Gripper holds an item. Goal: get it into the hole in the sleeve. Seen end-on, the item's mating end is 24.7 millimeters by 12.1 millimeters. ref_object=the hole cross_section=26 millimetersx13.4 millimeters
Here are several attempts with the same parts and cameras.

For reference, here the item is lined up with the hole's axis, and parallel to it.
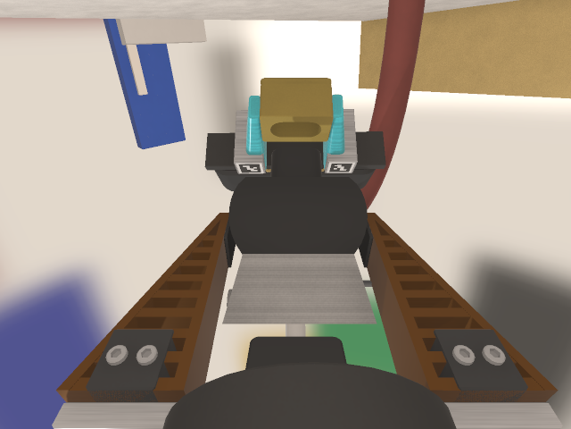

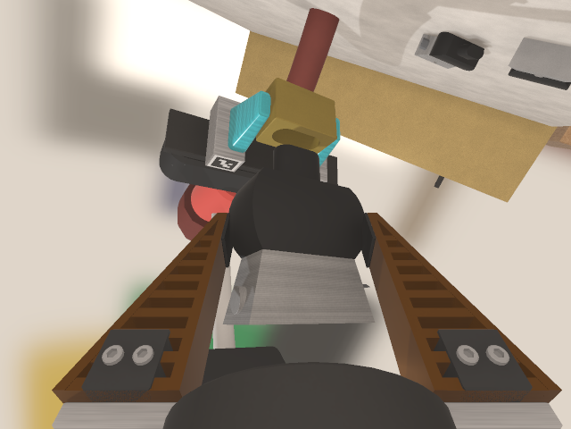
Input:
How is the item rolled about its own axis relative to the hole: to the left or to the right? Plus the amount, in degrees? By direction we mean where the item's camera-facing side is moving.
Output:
0°
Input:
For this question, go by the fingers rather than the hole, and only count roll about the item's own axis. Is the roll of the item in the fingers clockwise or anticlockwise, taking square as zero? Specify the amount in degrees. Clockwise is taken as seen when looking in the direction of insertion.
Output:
30° clockwise
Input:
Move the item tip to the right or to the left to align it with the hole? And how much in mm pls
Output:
0.1 mm right
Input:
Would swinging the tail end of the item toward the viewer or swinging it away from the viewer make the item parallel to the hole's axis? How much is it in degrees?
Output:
0°
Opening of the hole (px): [296, 140]
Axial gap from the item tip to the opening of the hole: 7.7 mm

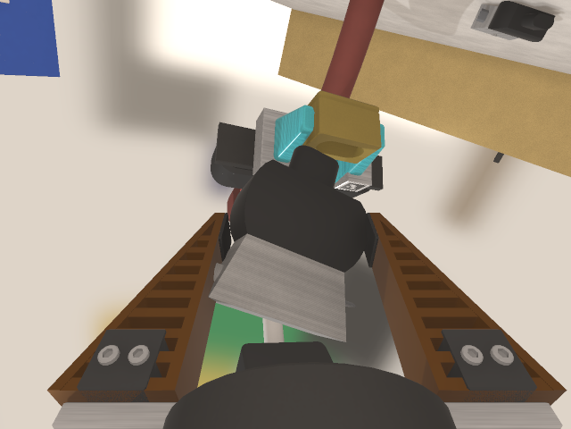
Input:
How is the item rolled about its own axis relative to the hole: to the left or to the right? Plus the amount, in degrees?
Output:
1° right
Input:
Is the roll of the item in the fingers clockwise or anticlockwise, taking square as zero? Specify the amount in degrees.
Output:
24° clockwise
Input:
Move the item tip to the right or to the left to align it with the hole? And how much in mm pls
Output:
11.6 mm right
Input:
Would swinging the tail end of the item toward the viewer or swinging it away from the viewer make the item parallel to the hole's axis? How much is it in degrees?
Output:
9° away
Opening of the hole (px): [340, 150]
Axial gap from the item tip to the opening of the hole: 5.8 mm

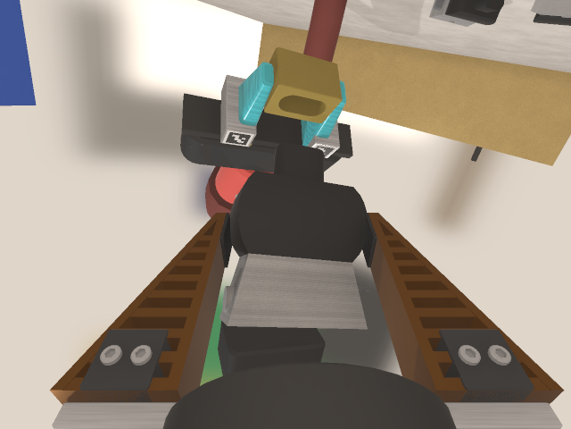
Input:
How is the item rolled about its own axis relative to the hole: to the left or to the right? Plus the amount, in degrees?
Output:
5° left
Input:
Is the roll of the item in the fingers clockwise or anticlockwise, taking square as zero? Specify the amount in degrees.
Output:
18° clockwise
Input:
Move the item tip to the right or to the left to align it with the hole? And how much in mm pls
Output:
3.2 mm right
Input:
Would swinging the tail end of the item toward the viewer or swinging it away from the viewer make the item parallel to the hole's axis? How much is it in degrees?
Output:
4° toward
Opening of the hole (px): [302, 106]
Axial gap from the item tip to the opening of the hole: 27.6 mm

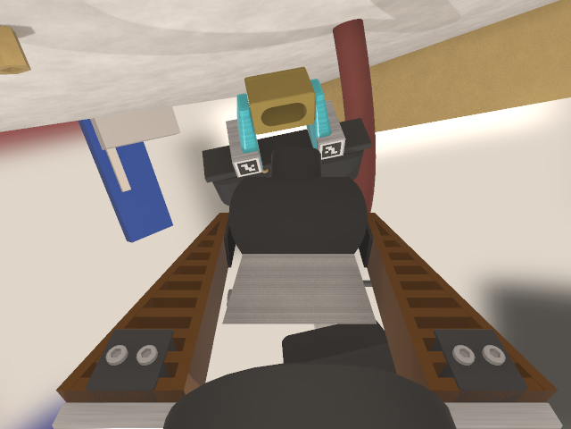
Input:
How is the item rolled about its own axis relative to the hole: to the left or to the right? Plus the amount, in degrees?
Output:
2° right
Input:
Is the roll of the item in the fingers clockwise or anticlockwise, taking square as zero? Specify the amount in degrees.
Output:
0°
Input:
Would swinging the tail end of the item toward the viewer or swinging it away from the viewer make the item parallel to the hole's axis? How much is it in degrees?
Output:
10° toward
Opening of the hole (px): [284, 114]
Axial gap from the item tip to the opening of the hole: 32.2 mm

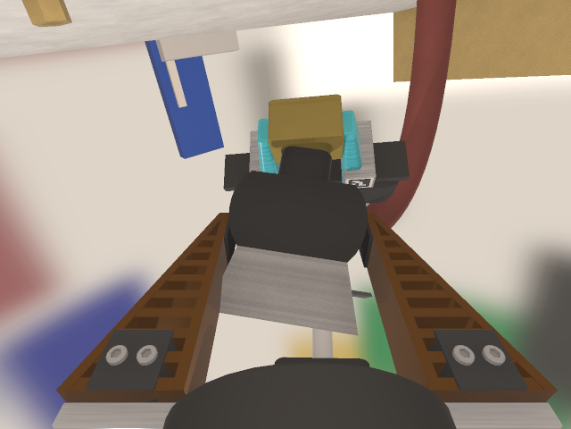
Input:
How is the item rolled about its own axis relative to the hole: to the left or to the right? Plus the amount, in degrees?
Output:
8° right
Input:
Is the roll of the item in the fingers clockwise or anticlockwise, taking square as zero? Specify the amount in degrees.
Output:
0°
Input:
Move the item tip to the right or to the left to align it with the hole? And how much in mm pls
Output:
0.1 mm left
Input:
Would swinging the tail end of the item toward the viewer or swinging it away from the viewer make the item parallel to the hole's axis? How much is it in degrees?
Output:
0°
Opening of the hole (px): [306, 150]
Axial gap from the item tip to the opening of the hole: 2.0 mm

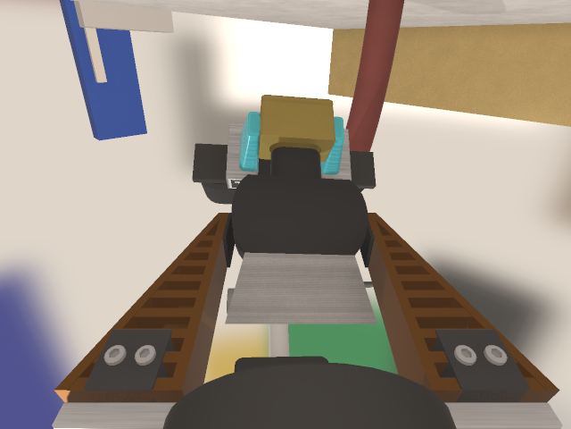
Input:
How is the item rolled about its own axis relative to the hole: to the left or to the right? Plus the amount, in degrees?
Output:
0°
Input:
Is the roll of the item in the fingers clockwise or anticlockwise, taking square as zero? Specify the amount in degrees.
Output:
7° clockwise
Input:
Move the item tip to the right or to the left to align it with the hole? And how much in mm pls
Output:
0.1 mm left
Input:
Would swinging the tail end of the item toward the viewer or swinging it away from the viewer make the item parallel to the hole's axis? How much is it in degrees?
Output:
0°
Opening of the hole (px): [295, 150]
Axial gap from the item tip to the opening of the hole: 1.9 mm

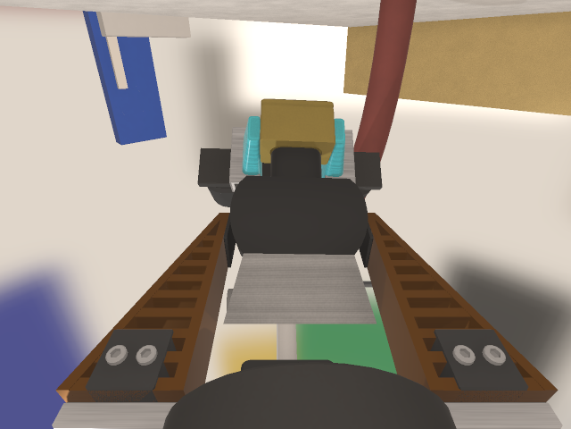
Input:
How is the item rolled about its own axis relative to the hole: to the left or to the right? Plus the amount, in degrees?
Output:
0°
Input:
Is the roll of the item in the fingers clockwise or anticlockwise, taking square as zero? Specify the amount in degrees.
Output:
4° clockwise
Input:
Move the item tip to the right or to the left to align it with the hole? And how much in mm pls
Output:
0.1 mm right
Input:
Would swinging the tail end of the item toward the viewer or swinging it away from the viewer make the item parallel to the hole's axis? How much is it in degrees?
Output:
0°
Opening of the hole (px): [296, 153]
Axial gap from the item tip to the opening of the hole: 0.2 mm
